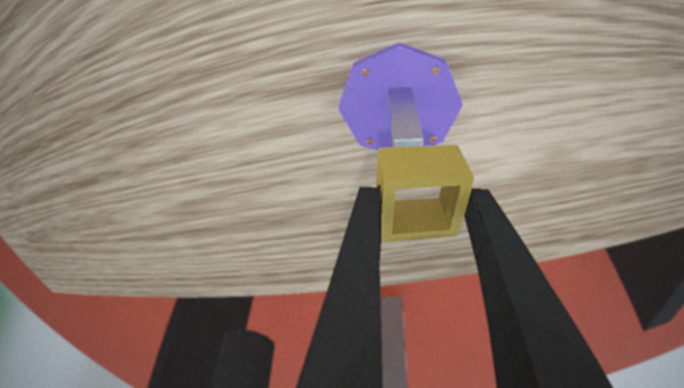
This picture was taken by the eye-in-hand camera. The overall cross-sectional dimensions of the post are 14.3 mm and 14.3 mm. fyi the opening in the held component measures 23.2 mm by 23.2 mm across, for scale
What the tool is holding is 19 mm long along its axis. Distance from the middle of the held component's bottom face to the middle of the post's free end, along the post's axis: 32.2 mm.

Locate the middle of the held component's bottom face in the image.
[415, 178]
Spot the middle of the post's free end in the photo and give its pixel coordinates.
[408, 152]
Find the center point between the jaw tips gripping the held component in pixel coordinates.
[423, 198]
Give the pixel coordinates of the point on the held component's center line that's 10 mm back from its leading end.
[420, 195]
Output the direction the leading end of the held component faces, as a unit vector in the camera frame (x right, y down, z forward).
[-0.10, -0.66, 0.75]
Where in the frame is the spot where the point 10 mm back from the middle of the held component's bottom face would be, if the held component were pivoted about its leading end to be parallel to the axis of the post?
[417, 194]
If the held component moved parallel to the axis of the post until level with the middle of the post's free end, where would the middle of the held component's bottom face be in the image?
[408, 136]
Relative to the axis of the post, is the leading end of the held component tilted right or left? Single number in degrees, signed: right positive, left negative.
-5.5
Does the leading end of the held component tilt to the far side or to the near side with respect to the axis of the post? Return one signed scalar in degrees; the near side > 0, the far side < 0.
2.6
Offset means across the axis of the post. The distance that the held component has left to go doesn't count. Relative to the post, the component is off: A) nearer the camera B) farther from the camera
A
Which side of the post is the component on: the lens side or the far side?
the lens side
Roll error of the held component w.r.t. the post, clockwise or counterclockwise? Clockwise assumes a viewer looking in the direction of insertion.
Clockwise
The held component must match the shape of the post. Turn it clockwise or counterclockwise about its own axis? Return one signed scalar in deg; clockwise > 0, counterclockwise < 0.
-4.4
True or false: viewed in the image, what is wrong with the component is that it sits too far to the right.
True
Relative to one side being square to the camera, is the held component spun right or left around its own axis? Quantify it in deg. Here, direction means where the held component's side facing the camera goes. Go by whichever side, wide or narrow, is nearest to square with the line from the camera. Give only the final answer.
18.6 deg right
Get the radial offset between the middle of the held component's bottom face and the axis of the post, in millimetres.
9.3
